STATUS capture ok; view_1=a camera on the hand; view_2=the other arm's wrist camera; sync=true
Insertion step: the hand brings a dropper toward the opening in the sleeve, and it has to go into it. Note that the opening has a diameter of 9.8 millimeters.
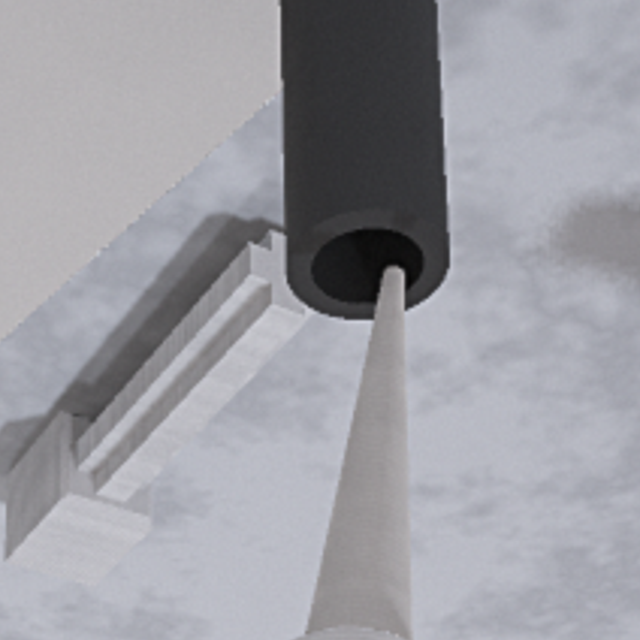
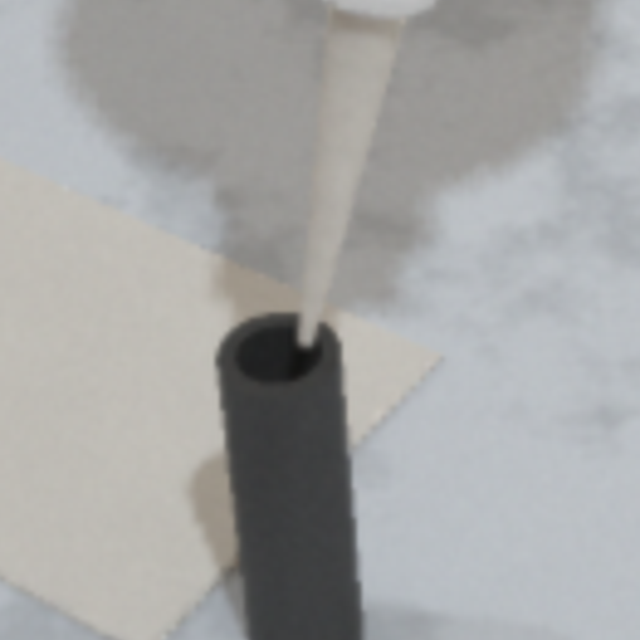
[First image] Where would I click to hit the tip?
[393, 275]
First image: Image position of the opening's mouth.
[367, 267]
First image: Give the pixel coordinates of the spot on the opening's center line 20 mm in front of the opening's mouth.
[374, 468]
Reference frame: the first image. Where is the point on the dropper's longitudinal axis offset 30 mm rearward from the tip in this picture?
[368, 538]
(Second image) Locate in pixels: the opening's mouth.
[278, 354]
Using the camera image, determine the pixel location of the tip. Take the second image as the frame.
[305, 340]
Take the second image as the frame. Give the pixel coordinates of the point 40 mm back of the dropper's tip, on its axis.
[364, 25]
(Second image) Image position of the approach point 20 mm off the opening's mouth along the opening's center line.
[265, 217]
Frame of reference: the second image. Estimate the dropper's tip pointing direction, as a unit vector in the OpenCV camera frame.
[-0.20, 0.87, 0.45]
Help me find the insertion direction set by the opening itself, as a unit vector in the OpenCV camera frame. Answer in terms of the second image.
[0.01, 0.81, 0.58]
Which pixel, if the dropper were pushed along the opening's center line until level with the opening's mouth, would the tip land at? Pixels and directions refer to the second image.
[307, 362]
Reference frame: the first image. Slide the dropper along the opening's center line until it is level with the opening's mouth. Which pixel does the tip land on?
[392, 241]
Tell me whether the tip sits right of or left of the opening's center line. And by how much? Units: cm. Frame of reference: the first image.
Right, 0.22 cm
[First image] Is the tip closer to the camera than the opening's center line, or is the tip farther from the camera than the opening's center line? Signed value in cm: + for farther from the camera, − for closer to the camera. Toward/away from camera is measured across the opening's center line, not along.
-0.29
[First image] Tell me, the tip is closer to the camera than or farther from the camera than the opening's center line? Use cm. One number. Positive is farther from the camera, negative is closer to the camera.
-0.29
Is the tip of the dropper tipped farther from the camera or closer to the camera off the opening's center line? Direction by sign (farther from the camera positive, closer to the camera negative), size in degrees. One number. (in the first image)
14
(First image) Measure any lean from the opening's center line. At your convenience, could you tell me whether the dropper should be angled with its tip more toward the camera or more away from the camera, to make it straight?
Toward
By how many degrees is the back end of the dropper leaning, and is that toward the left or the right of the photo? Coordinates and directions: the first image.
5°, toward the left.
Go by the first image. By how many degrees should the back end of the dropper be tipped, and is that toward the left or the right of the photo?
5°, toward the right.
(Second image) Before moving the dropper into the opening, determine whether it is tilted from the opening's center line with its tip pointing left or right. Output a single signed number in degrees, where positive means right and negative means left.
-13
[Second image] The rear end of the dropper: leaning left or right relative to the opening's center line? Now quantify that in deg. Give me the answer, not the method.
Right, 13°
